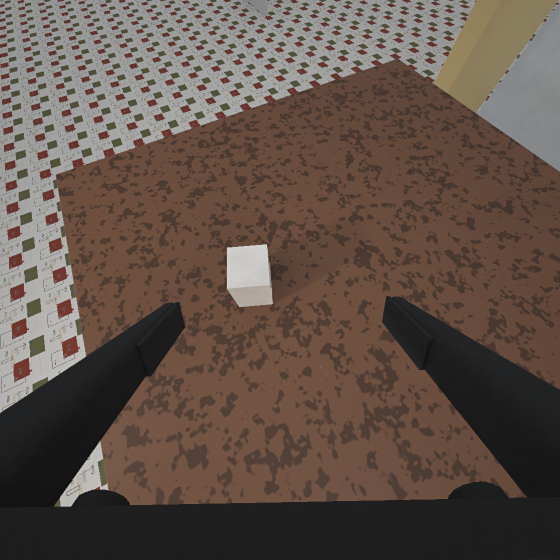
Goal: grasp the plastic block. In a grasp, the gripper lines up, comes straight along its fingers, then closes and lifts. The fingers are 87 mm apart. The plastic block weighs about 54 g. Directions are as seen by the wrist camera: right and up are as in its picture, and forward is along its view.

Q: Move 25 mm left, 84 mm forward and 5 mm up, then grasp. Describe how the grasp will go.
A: It's held firmly, and lifts cleanly.

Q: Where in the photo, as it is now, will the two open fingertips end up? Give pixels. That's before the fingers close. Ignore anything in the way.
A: (197, 292) and (304, 289)

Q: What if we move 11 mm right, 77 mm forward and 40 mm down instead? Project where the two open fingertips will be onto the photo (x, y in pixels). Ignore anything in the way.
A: (239, 350) and (350, 347)

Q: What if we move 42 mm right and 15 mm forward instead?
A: (279, 309) and (452, 305)
